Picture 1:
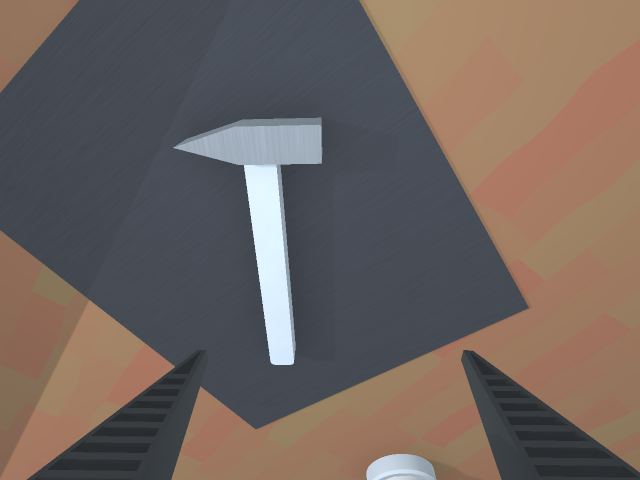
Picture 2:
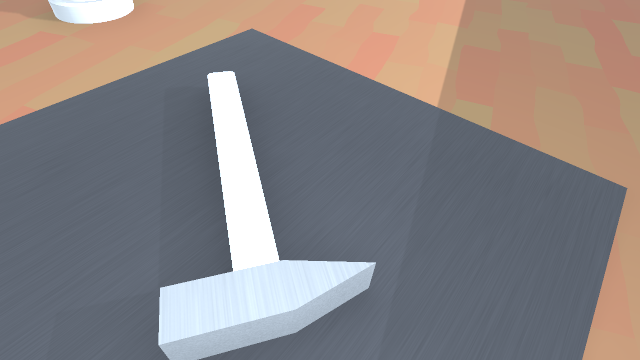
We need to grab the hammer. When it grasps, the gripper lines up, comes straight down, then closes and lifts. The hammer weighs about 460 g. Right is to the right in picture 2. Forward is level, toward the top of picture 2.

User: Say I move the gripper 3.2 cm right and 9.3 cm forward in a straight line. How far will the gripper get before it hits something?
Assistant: All the way
